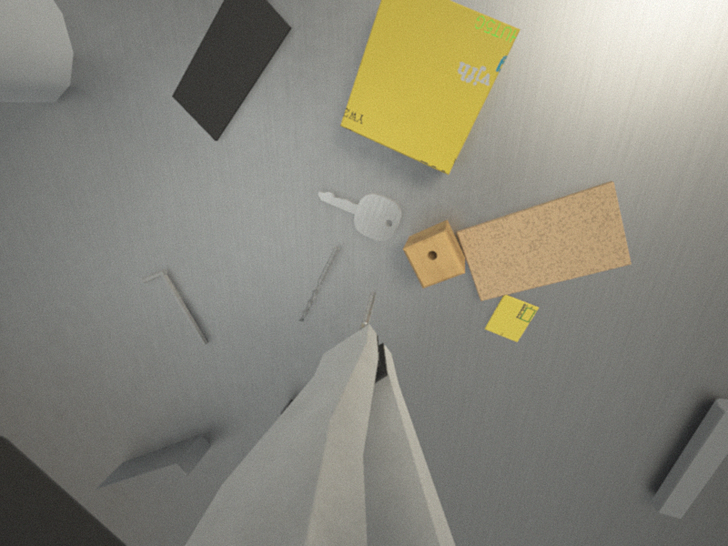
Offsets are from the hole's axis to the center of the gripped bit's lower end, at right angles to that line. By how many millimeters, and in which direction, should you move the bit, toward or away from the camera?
28.1 mm toward the camera

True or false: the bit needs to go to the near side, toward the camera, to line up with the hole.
True

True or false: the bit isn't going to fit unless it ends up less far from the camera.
True

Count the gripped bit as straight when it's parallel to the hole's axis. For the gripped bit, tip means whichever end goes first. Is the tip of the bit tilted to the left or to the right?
The tip is tilted to the left.

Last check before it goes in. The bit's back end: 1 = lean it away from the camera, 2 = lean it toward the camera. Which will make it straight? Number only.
2

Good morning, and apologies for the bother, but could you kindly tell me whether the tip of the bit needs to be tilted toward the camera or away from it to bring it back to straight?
Away

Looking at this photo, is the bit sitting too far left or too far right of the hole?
It's sitting too far left.

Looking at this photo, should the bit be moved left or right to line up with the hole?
It should be moved right.

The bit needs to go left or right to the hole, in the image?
Right
